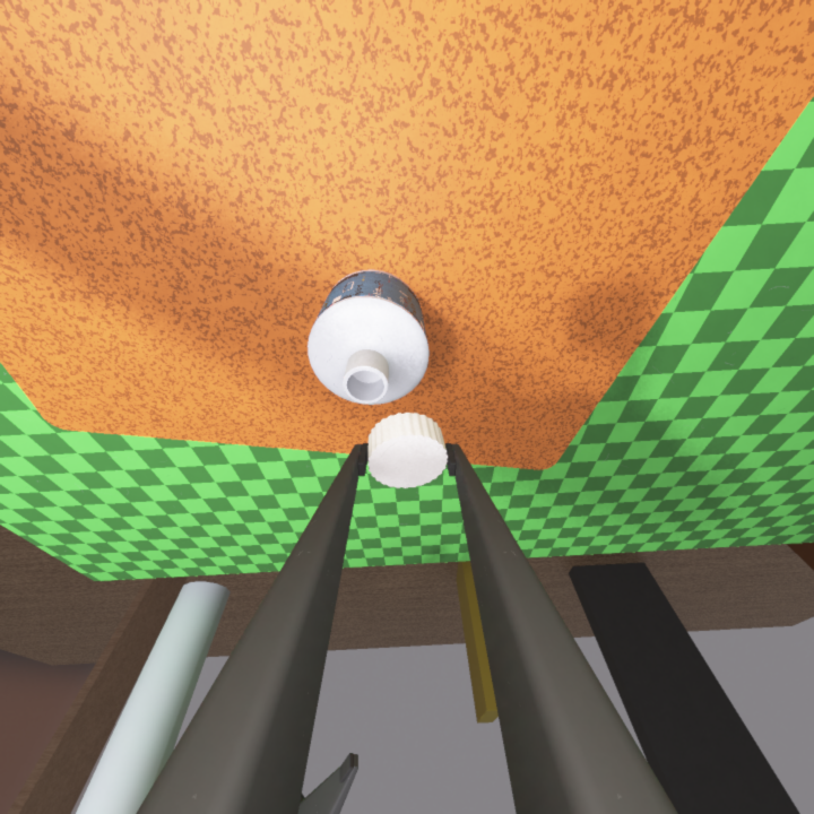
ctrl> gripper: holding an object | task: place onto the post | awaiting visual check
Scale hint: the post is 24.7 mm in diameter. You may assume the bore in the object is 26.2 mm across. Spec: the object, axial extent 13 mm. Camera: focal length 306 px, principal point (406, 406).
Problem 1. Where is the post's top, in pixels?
(365, 386)
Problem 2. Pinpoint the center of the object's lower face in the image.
(405, 440)
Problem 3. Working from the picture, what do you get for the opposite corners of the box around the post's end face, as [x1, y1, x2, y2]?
[343, 367, 387, 403]
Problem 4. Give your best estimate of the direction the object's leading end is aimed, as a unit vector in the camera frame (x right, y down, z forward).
[-0.09, -0.63, 0.77]
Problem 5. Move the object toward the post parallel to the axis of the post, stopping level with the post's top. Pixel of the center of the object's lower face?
(403, 383)
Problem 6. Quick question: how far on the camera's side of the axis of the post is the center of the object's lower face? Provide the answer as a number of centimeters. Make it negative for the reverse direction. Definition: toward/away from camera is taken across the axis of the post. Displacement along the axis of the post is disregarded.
0.30
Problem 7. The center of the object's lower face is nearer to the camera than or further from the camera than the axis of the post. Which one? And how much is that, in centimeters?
nearer, 0.30 cm
